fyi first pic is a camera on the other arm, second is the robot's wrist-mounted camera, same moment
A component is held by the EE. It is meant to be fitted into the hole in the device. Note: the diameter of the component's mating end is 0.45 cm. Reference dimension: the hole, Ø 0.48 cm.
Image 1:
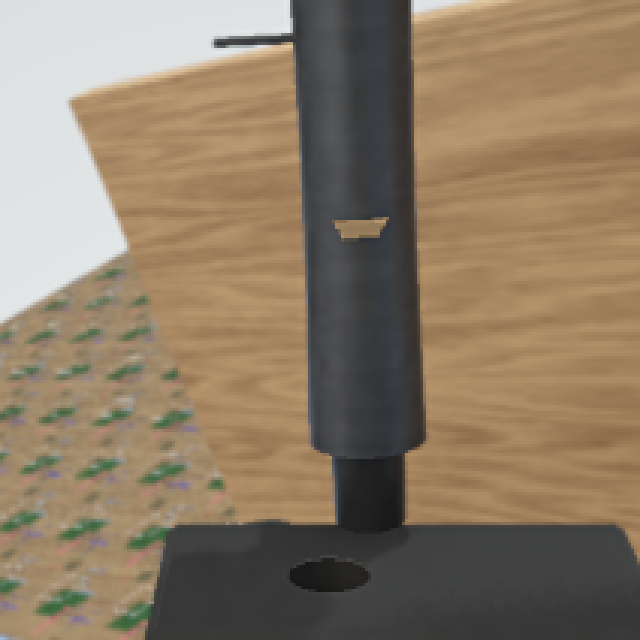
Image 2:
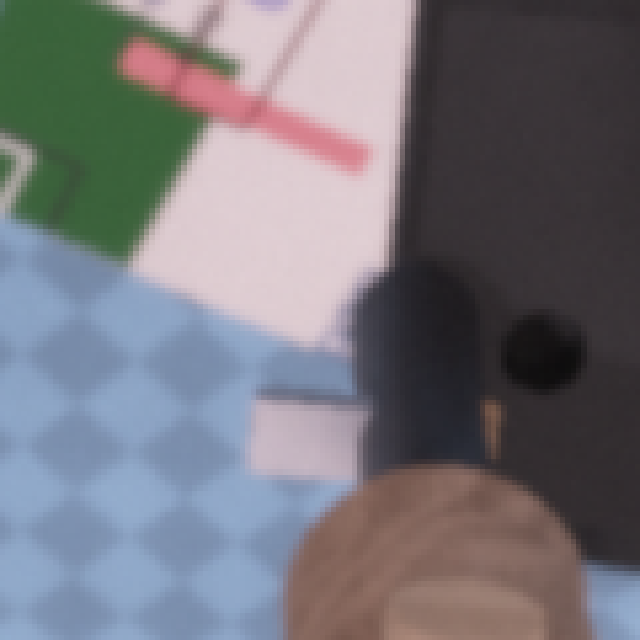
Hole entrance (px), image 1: (329, 574)
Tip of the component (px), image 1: (370, 520)
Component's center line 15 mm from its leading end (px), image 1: (361, 281)
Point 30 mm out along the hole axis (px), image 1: (331, 22)
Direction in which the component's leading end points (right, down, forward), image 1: [0.05, 0.89, 0.46]
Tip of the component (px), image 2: (412, 295)
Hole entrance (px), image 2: (543, 352)
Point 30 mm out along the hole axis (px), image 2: (592, 550)
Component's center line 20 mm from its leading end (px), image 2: (422, 433)
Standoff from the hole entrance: 0.3 mm
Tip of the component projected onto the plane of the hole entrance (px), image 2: (412, 294)
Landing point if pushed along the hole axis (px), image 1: (370, 524)

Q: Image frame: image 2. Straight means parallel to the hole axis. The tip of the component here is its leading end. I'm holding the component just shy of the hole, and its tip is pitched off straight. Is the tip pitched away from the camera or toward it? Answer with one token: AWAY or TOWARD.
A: TOWARD

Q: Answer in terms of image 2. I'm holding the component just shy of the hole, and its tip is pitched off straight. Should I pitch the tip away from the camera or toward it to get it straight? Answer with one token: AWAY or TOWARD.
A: AWAY

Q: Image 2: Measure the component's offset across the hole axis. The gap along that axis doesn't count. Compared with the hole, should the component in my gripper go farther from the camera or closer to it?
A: It should go farther from the camera.

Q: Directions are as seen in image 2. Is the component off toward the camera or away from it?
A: toward

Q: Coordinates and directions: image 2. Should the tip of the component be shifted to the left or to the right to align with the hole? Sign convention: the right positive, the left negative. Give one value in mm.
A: +6.5

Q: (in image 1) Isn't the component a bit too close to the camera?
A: No
